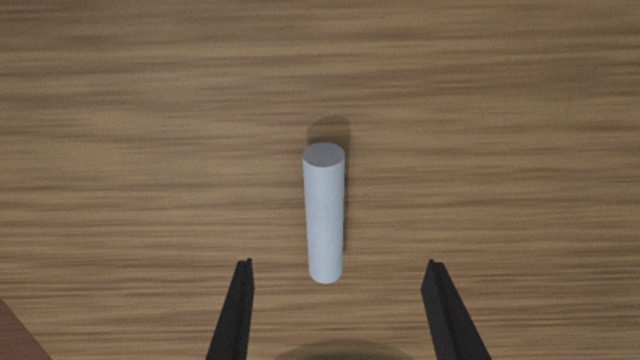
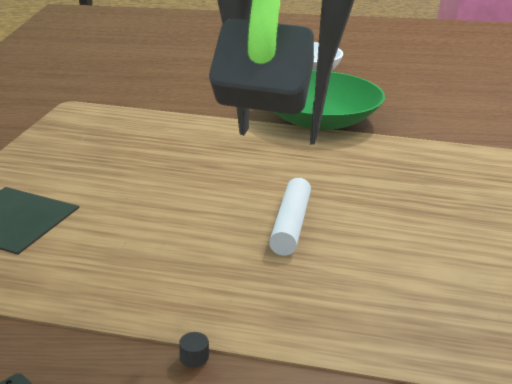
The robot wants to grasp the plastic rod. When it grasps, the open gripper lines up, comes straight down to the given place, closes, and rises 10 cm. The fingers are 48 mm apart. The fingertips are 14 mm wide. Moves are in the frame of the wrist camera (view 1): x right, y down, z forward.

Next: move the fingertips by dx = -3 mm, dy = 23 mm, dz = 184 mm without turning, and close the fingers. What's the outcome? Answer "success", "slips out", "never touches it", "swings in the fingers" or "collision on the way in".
success

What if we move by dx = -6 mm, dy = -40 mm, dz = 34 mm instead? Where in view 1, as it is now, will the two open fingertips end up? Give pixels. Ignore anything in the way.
[252, 141] and [385, 143]
